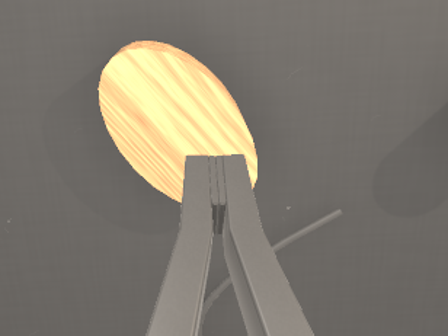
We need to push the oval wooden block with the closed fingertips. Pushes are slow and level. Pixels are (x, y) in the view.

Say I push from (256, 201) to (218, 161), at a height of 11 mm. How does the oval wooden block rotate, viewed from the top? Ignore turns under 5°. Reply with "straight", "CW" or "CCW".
straight
